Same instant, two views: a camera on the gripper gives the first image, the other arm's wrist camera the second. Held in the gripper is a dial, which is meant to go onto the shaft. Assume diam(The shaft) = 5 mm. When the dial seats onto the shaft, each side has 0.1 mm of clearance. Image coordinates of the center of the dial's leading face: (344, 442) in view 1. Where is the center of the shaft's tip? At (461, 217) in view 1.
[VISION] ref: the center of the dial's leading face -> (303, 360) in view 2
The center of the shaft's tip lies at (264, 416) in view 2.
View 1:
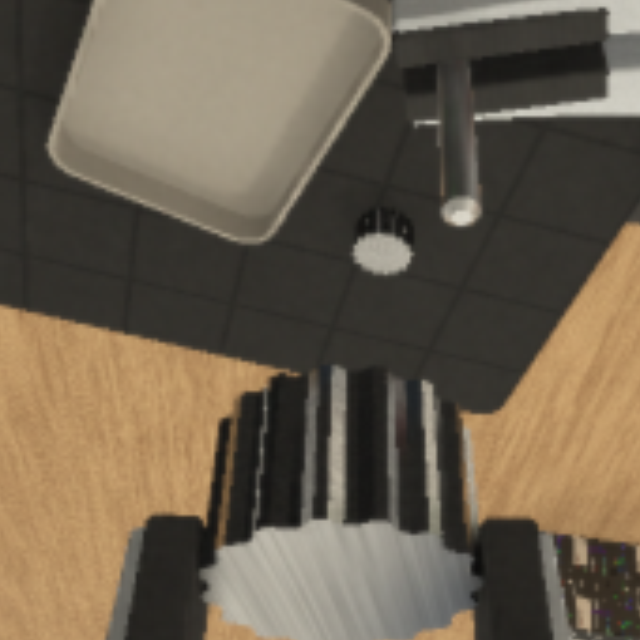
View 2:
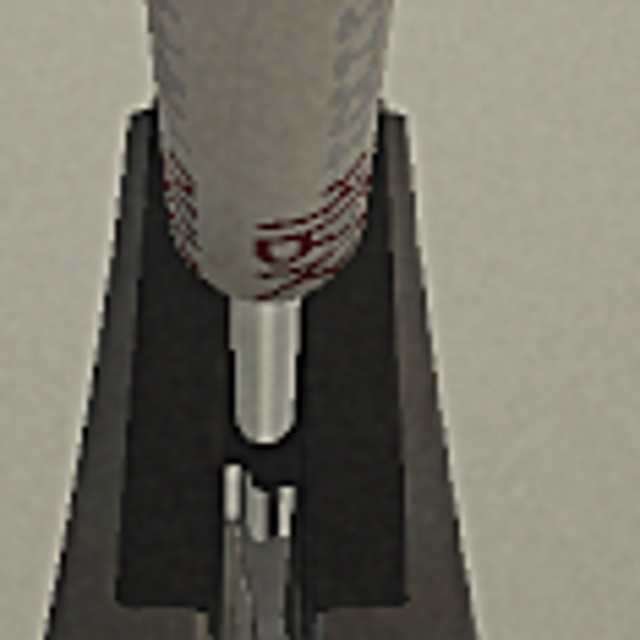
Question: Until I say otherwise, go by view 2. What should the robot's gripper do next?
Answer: Move the dial 3.6 mm left and 15.1 mm toward the camera. Then guide it straight on.

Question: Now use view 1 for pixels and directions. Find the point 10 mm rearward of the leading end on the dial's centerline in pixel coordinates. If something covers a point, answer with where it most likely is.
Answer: (342, 523)

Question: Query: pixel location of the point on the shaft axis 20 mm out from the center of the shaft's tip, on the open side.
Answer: (469, 340)

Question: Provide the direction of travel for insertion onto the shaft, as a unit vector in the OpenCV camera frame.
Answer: [0.02, -0.73, 0.68]

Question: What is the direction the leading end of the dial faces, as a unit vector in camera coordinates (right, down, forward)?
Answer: [-0.01, -0.72, 0.70]

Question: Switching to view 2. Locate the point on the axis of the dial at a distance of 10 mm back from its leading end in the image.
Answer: (300, 394)

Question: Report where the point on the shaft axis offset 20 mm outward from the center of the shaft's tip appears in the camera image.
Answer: (263, 482)

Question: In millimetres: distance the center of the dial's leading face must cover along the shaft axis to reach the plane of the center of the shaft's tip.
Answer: 29.5 mm

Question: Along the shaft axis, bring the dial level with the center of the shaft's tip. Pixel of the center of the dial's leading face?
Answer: (310, 251)

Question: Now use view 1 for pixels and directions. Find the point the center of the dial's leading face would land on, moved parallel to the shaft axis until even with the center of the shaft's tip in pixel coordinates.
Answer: (354, 252)
